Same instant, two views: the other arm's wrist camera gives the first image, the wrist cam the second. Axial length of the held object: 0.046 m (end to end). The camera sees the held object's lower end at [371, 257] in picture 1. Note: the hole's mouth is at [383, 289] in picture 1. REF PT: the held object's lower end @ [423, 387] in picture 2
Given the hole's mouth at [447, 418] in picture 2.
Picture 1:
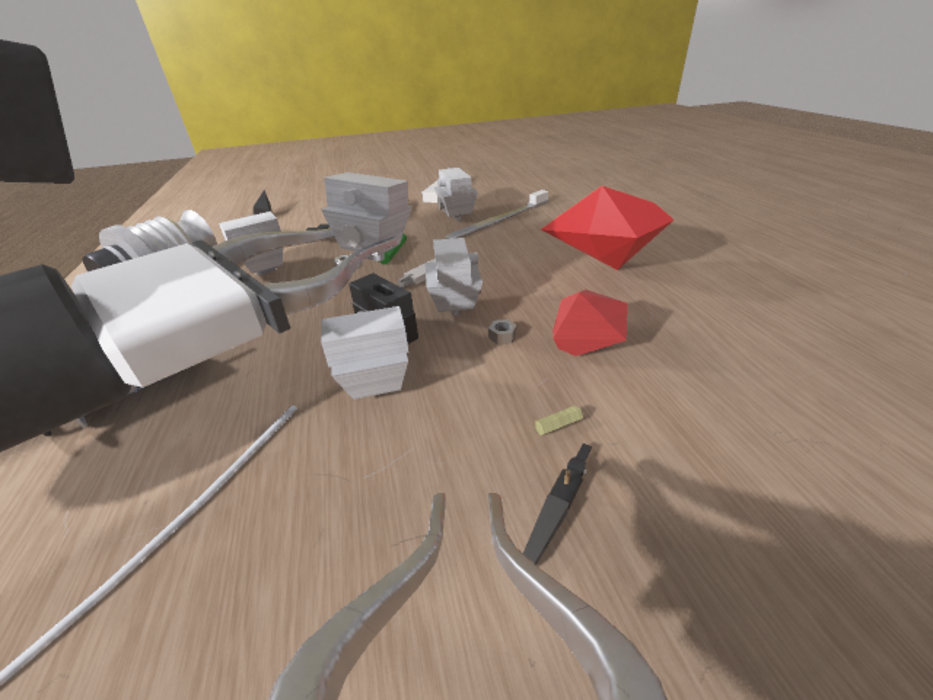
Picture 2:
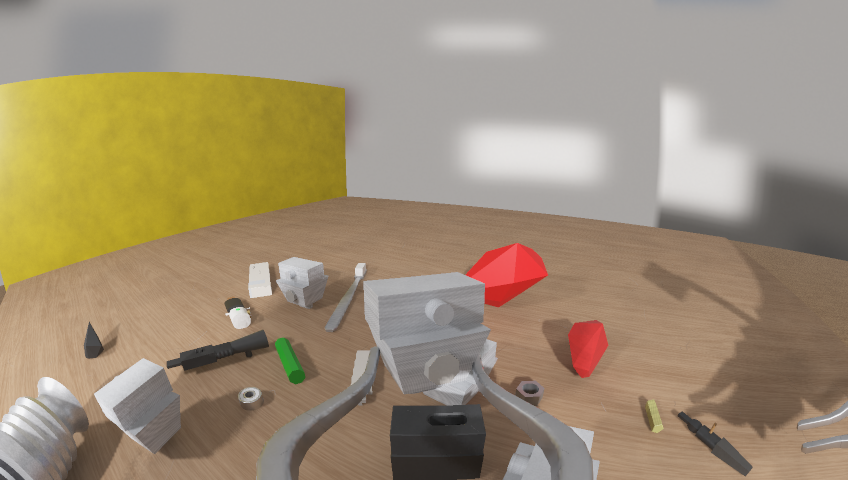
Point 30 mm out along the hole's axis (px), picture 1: [375, 244]
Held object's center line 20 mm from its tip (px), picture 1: [369, 225]
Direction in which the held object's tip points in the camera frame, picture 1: [-0.05, 0.85, 0.52]
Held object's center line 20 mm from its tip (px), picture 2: [423, 345]
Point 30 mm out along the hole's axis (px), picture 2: [450, 367]
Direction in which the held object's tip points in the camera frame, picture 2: [0.00, 0.99, 0.13]
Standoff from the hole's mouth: 17.5 mm
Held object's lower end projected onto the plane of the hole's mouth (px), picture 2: [423, 416]
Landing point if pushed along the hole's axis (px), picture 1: [376, 283]
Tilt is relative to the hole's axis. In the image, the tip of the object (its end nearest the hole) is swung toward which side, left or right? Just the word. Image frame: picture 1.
left
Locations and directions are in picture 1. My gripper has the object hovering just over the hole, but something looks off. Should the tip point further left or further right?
Further right.
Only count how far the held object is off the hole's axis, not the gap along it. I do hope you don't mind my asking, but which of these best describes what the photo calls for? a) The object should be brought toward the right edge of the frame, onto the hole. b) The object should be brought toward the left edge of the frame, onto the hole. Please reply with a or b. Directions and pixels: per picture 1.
a
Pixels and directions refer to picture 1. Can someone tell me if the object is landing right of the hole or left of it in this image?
It's landing left of it.
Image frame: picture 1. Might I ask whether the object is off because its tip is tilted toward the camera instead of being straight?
Yes
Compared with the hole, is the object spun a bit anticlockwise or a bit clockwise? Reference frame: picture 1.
anticlockwise
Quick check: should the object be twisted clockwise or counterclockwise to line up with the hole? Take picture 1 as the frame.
clockwise
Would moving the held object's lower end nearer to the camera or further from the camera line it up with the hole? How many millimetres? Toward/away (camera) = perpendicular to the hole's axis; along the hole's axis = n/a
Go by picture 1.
10.2 mm nearer
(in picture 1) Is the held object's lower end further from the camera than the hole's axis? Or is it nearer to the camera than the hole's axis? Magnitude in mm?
10.2 mm further
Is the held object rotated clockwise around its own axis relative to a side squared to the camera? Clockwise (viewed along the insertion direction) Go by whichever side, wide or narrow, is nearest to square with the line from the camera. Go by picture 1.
Yes
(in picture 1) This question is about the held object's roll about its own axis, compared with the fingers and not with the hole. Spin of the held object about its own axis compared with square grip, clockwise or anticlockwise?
Anticlockwise
